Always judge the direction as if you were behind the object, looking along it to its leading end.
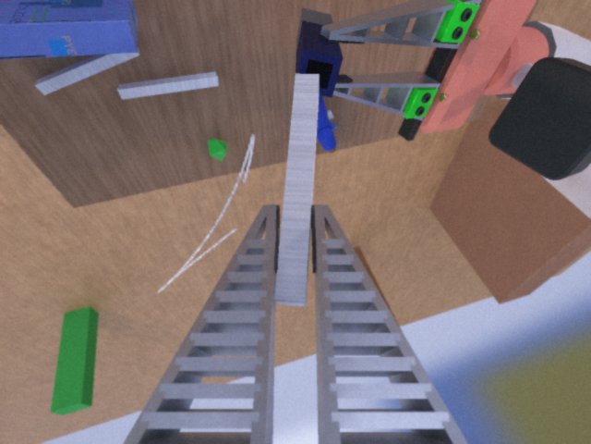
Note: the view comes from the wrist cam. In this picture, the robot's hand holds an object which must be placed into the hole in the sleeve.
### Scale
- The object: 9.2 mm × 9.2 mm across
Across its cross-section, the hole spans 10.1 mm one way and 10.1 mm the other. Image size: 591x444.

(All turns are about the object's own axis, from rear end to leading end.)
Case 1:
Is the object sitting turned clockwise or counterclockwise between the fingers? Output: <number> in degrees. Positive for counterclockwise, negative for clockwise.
4.0
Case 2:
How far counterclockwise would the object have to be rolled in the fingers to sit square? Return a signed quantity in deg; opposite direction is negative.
-4.0
